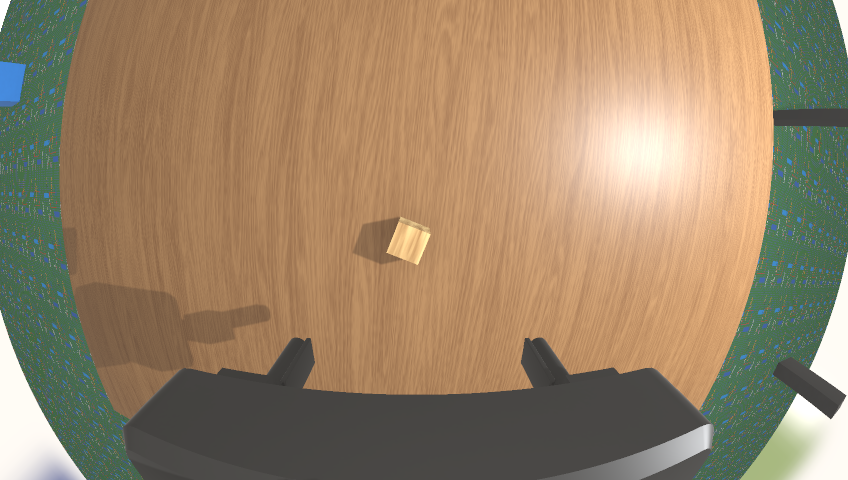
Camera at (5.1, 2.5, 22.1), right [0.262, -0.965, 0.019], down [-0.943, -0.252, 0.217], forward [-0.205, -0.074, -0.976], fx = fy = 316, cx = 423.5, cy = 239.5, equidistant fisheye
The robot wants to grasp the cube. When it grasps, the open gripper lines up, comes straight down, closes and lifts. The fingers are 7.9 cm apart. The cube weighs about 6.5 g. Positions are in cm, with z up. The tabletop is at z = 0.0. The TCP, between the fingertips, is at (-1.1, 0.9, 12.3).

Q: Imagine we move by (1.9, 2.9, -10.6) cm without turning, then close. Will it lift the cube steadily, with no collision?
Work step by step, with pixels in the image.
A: Open fingertips: (325, 229) and (442, 229)
Their height above the table: 1.7 cm
Way in: clear.
The fingers overlap it by 0.5 cm from their tips.
Width at the pads: 2.1 cm
Once gripped, the pads press on it head-on.
Weight: about 6.5 g
Center of mass: (408, 239), 0.8 cm horizontally from the middle of where it's gripped
The pads can hold that.
Answer: Yes.
